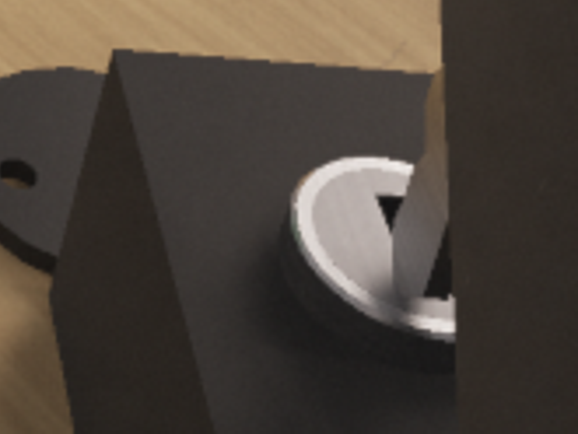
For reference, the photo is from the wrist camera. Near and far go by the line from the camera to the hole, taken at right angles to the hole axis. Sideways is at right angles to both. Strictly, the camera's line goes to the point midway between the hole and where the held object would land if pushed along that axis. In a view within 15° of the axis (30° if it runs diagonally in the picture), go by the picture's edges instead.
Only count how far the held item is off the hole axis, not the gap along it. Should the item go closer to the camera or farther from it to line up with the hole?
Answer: Farther
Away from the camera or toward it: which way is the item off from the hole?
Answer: toward
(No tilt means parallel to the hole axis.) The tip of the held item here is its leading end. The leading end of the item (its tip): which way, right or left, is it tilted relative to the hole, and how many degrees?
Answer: Right, 3°
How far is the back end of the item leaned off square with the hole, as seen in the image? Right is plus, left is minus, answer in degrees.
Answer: -3°
